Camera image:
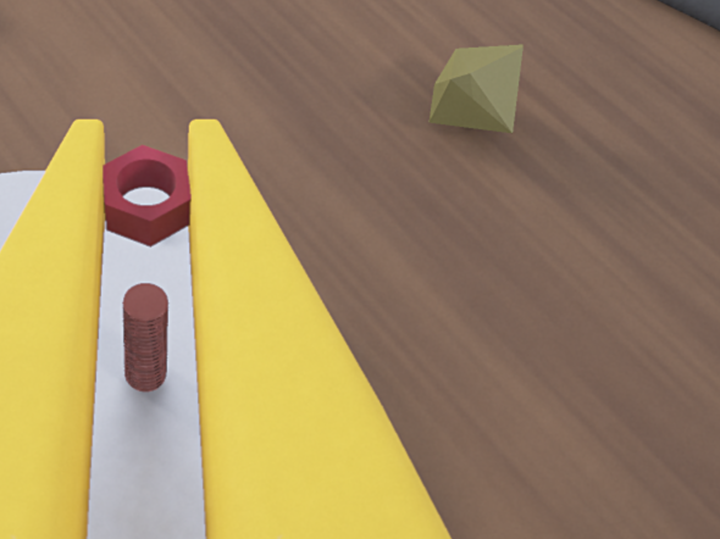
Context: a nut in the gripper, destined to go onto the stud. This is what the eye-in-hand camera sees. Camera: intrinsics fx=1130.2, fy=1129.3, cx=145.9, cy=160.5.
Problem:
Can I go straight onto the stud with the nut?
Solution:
Yes. It's lined up and straight, so guide it straight on.
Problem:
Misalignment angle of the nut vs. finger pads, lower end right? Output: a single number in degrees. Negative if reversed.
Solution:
0
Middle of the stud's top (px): (145, 300)
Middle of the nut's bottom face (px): (146, 210)
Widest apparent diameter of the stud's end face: 46 px
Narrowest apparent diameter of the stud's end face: 38 px
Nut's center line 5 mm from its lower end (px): (146, 182)
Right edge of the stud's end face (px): (168, 300)
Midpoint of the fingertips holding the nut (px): (146, 166)
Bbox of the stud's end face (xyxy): [122, 282, 168, 319]
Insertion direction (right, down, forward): [0.00, 0.65, 0.76]
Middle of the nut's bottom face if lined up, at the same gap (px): (145, 210)
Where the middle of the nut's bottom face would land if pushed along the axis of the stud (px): (146, 300)
